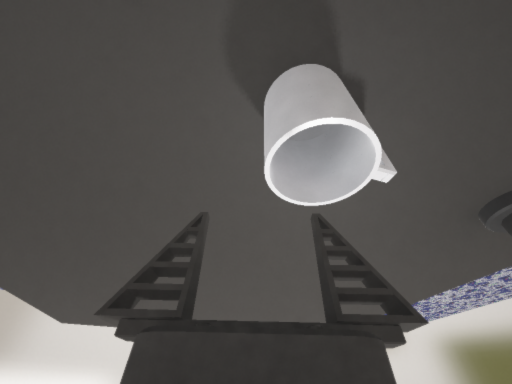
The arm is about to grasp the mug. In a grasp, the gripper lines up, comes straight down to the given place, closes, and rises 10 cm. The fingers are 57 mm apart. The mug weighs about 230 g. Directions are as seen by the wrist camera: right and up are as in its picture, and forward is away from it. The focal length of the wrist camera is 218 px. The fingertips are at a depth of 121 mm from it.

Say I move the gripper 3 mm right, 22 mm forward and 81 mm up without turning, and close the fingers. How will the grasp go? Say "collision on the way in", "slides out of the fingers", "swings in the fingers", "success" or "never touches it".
collision on the way in

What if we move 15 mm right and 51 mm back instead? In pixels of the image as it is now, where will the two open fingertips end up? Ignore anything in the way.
(222, 231) and (399, 233)

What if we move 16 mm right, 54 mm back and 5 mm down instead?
(223, 250) and (408, 253)

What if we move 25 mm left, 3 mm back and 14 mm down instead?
(162, 240) and (266, 242)

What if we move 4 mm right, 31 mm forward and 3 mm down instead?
(224, 214) and (305, 215)
